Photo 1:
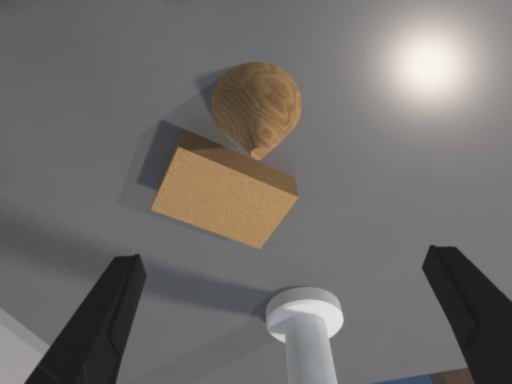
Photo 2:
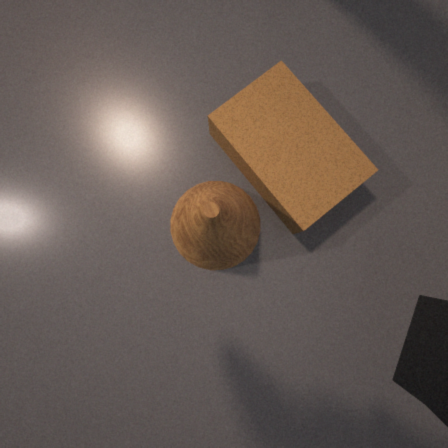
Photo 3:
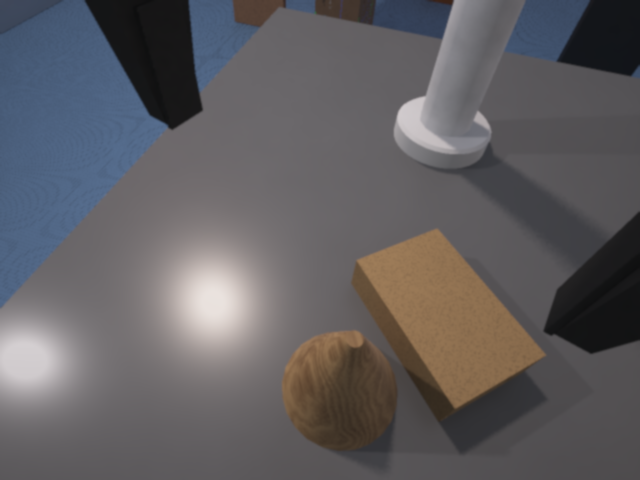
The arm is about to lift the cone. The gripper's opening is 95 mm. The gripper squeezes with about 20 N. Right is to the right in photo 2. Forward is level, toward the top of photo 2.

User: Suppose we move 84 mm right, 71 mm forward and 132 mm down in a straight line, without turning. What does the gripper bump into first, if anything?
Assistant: Nothing
